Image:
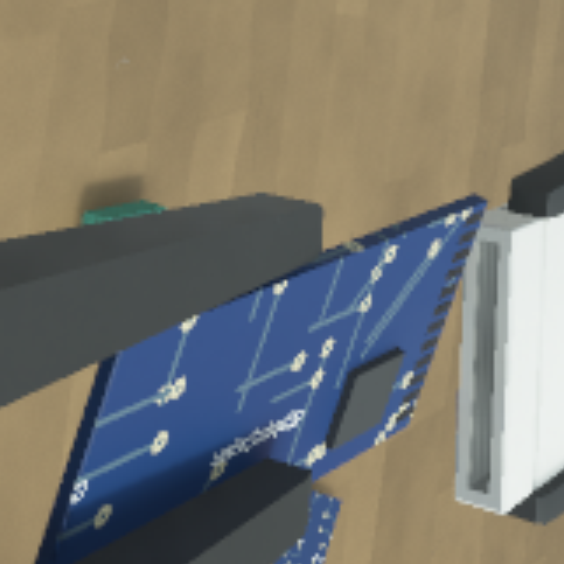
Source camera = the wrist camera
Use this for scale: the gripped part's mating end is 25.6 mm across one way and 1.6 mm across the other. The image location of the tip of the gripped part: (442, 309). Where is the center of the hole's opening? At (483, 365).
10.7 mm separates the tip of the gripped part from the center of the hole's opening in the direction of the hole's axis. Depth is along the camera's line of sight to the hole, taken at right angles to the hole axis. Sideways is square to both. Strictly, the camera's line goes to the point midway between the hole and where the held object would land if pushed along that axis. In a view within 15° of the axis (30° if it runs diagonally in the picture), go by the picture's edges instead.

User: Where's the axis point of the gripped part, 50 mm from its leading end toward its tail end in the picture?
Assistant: (133, 461)
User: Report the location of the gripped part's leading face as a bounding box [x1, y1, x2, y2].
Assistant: [396, 192, 489, 425]
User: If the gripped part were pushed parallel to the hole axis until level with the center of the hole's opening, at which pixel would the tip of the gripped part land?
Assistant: (489, 286)
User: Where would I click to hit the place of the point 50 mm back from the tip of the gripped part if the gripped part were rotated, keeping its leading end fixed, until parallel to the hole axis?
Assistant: (133, 461)
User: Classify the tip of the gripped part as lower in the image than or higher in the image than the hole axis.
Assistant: higher
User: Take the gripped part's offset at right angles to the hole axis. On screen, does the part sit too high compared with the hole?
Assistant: Yes
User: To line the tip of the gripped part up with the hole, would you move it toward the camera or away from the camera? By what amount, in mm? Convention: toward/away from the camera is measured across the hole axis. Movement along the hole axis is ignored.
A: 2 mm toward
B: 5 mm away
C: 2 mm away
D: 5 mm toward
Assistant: B
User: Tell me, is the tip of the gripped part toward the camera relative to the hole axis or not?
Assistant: yes
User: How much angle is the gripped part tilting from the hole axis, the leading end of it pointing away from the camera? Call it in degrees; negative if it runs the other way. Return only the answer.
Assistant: 0
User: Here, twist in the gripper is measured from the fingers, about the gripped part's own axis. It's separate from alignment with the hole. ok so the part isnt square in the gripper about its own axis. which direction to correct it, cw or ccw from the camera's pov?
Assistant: ccw
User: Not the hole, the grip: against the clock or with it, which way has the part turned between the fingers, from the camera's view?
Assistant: with
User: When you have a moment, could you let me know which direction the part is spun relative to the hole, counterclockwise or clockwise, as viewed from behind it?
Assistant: Clockwise
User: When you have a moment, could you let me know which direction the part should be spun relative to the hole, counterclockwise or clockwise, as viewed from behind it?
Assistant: Counterclockwise
